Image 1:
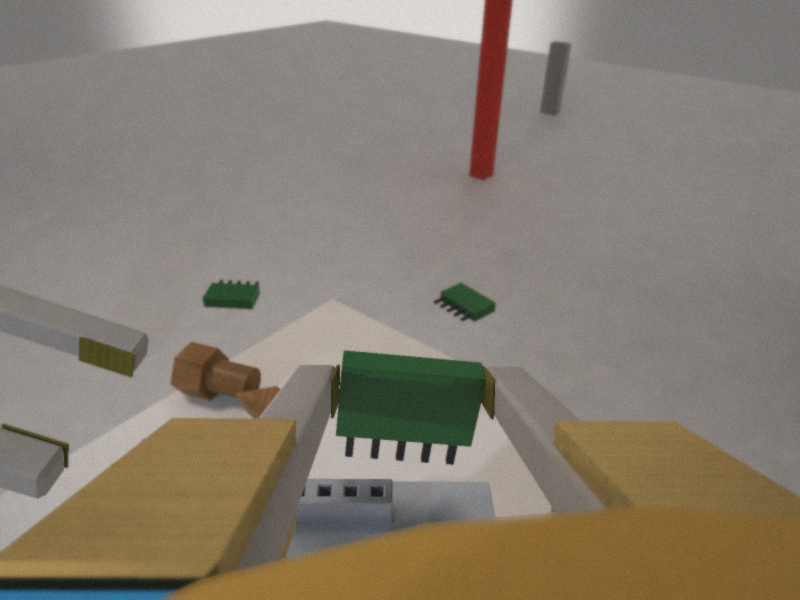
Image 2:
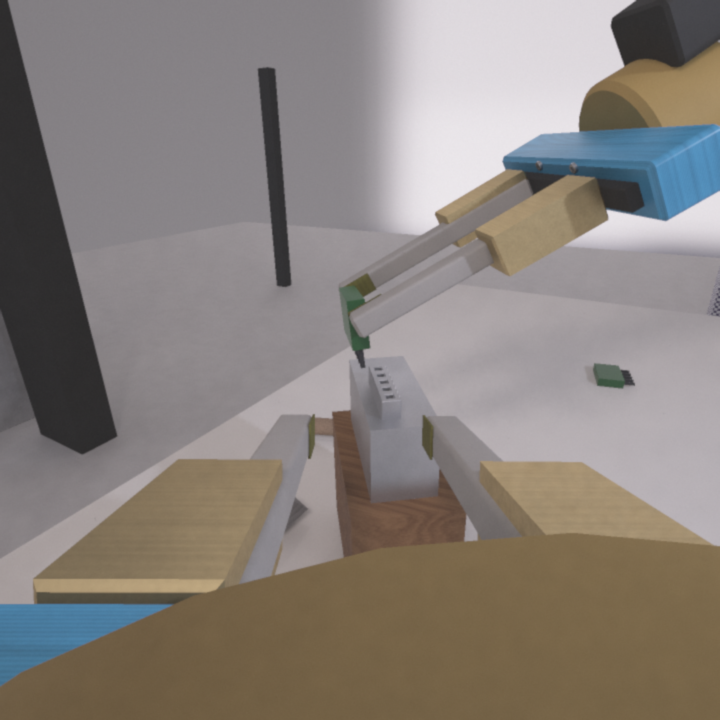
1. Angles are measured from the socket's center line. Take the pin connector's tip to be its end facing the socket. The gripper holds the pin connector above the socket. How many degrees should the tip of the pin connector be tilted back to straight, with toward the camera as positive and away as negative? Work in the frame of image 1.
-5°
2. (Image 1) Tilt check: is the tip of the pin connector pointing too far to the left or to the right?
left
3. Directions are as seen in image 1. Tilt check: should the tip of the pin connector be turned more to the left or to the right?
right
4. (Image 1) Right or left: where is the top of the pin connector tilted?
right
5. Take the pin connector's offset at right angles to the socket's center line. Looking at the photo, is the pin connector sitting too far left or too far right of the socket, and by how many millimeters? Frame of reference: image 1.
Too far right, 23 mm
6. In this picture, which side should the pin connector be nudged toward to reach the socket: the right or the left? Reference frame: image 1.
It should be nudged toward the left.
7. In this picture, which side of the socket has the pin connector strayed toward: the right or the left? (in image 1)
It has strayed toward the right.
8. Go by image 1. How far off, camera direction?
8 mm too far from the camera.
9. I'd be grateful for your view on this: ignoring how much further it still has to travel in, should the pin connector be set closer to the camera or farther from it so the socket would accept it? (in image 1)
closer
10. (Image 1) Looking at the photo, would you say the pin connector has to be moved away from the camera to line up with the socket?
No
